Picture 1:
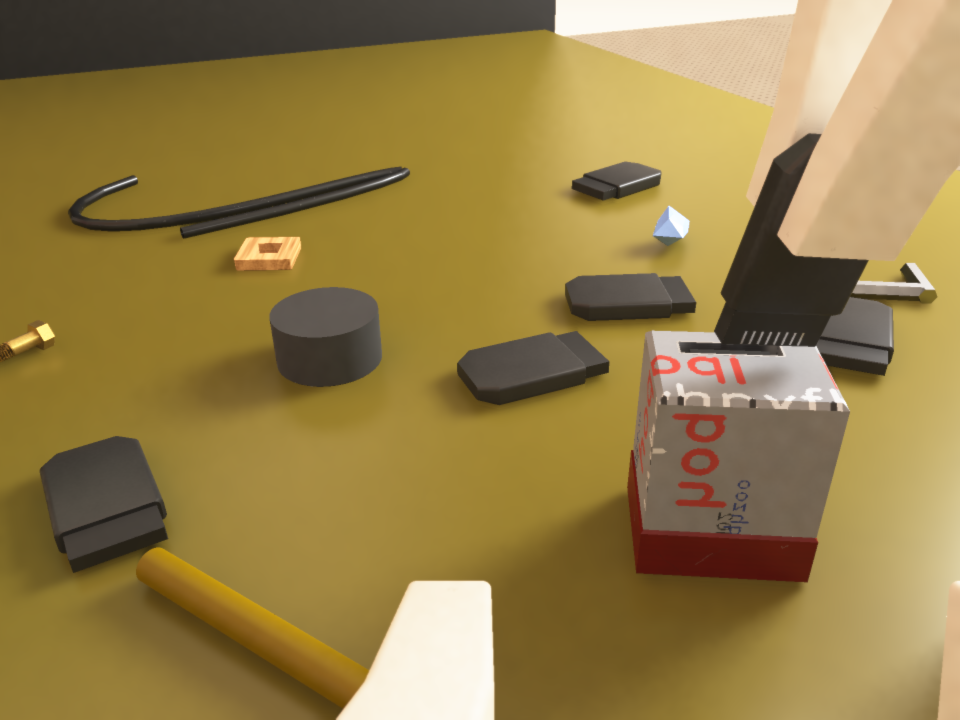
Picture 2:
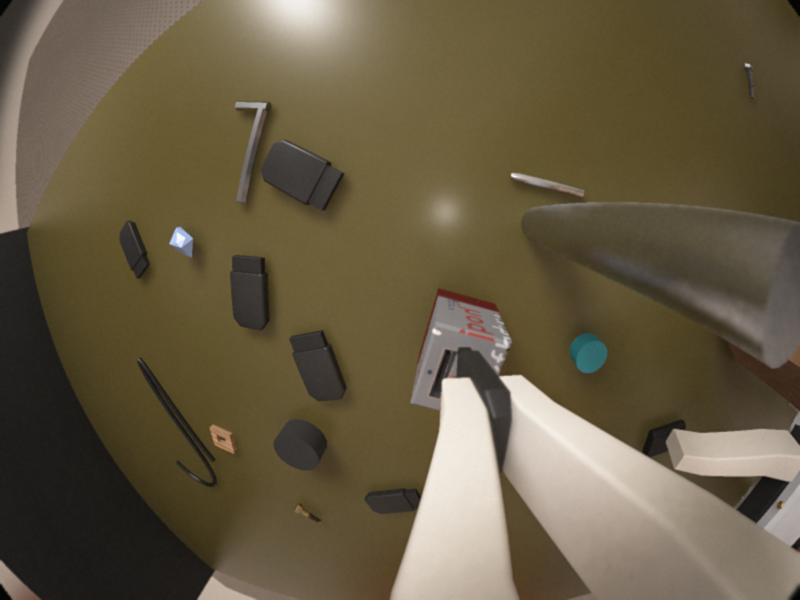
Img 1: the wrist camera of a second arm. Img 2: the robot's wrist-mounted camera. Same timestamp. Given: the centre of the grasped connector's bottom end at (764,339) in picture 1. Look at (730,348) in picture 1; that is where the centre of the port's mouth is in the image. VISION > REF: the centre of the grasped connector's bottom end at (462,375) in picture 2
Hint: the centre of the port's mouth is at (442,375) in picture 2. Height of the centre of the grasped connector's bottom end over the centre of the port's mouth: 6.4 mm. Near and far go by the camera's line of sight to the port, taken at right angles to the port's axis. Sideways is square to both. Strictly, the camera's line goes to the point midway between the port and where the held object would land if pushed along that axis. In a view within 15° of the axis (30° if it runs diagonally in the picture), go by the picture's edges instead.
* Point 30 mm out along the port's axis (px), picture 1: (749,231)
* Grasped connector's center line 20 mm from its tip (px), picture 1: (798,265)
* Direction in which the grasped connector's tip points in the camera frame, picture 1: [-0.15, 0.78, 0.61]
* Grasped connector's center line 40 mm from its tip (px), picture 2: (489,430)
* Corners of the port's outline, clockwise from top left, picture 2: (444,348), (457,351), (440,399), (428,396)
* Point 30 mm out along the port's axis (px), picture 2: (439,420)
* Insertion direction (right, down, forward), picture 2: [0.15, -0.28, 0.95]
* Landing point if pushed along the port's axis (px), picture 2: (461,367)
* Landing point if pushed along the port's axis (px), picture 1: (759,363)
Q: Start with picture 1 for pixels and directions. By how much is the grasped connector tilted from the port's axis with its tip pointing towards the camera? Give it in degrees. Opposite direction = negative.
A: -4
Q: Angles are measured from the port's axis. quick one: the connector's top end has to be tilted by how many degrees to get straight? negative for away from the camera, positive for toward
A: -4°
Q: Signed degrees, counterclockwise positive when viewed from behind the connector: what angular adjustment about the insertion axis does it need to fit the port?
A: -14
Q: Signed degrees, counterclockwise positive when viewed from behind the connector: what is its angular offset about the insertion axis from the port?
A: +14
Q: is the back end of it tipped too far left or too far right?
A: right
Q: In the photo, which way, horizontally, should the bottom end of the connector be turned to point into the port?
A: Right
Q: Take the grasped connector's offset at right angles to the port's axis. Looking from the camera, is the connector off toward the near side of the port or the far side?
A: Near side
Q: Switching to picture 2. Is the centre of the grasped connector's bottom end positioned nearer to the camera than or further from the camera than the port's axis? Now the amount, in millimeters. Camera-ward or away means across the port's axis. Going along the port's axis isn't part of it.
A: Nearer, 3.4 mm
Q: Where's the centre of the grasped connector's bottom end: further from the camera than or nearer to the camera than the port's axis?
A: Nearer
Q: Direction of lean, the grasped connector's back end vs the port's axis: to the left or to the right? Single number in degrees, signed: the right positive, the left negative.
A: +9
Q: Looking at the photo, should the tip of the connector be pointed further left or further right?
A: It should be pointed further right.
